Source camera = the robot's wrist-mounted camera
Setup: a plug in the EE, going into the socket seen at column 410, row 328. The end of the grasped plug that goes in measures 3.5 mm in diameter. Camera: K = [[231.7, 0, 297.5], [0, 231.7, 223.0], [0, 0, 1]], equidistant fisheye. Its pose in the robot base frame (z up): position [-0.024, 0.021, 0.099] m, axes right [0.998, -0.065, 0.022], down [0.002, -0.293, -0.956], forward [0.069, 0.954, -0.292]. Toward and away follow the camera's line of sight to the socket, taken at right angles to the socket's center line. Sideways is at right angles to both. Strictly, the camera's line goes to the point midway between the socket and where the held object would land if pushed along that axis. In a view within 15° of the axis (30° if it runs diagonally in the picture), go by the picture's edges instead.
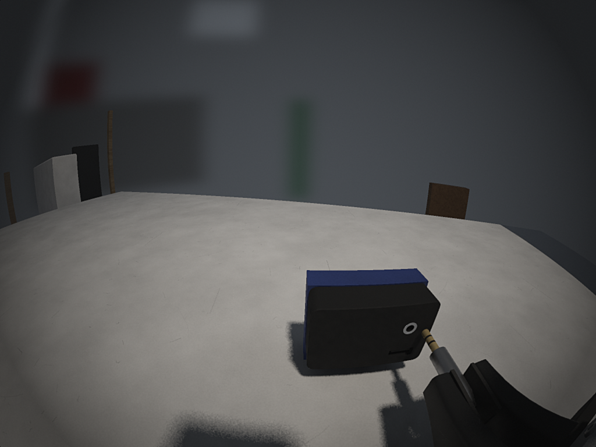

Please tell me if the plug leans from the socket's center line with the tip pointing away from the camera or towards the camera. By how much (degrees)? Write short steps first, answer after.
If it were straight, the plug would be seen about 53° from end-on
It's seen about 53° from end-on
Its back end leans 53 - 53 = 0°
So: 0°
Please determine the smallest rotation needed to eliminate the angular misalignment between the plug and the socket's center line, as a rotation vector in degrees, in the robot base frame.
[0, 0, 0]
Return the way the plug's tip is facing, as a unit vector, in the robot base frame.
[0.07, 1.00, 0.00]
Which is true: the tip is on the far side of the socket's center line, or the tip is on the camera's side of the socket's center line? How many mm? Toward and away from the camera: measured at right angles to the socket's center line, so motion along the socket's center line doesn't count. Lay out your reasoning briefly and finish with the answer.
Tip at [424, 331], socket at [410, 328]
Gap along the axis ≈ 1.1 mm
Pushed straight in, it lands at [423, 329]
Its miss has a component of 8.5 px away from the camera
Scale that way ≈ 1.34 px/mm
Offset = 8.5 / 1.34 = 6.3 mm
So: Far side, 6.3 mm
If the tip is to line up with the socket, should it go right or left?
Left
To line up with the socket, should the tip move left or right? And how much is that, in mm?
Left, 4.6 mm
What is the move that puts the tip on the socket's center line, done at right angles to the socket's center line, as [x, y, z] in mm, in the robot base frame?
[-7.5, 0.5, 2.1]
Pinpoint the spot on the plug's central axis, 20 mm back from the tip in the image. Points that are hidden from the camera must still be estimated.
[444, 364]
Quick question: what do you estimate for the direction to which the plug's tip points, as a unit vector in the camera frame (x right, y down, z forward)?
[0.00, -0.29, 0.96]
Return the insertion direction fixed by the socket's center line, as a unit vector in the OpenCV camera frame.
[0.00, -0.29, 0.96]
